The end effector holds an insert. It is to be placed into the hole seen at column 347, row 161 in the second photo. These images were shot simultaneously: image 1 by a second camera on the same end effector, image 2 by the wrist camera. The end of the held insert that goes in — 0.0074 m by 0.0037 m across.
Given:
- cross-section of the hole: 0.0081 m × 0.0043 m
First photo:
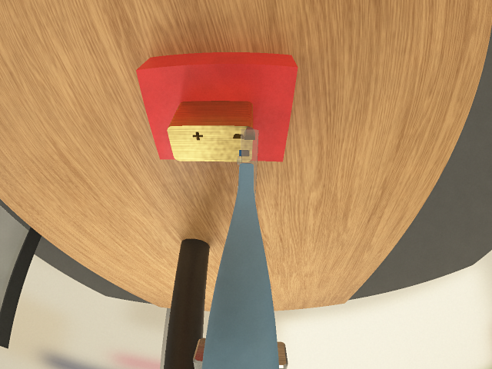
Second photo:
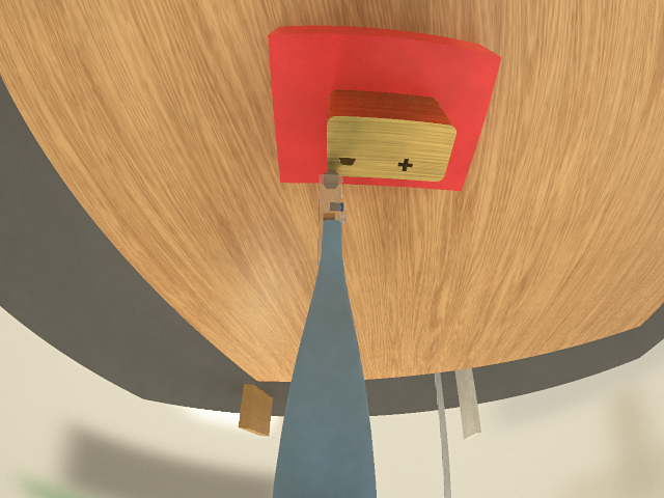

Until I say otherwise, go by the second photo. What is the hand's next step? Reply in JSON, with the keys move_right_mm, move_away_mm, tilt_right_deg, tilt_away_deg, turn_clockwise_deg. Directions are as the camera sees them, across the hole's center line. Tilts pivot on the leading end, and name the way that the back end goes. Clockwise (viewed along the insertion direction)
{"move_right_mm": 7.8, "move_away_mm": -7.0, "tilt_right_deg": 0, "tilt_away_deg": 0, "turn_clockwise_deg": 0}
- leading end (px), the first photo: (249, 128)
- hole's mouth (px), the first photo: (238, 136)
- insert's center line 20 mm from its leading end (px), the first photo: (249, 147)
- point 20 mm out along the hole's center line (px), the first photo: (237, 155)
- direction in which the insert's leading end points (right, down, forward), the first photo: [0.02, -0.75, 0.66]
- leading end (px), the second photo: (331, 173)
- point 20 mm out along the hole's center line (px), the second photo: (347, 186)
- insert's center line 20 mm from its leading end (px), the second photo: (330, 198)
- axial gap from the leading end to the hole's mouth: 0.2 mm
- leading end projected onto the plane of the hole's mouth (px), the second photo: (331, 173)
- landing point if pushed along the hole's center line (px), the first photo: (249, 128)
